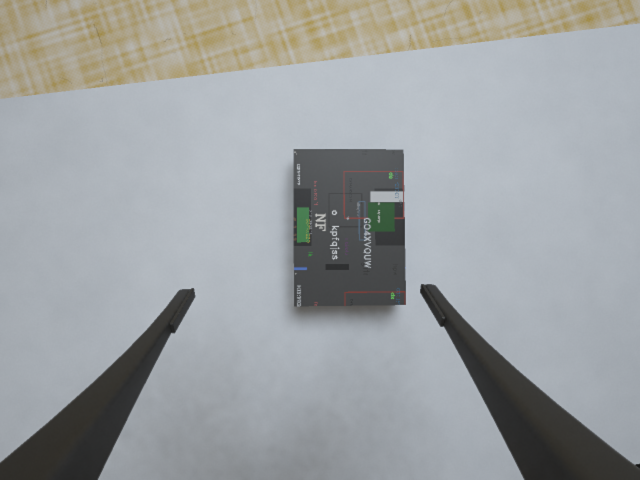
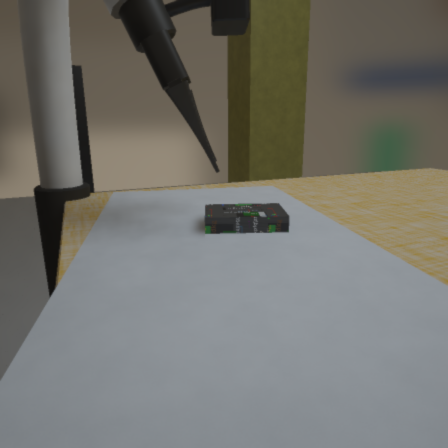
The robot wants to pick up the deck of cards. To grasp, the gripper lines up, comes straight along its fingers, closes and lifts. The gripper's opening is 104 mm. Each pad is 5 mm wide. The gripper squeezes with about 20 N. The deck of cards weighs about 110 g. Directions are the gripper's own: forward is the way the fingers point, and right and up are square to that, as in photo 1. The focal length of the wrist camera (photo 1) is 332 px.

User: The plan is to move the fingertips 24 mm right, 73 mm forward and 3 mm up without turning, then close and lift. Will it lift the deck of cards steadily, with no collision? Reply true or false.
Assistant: true
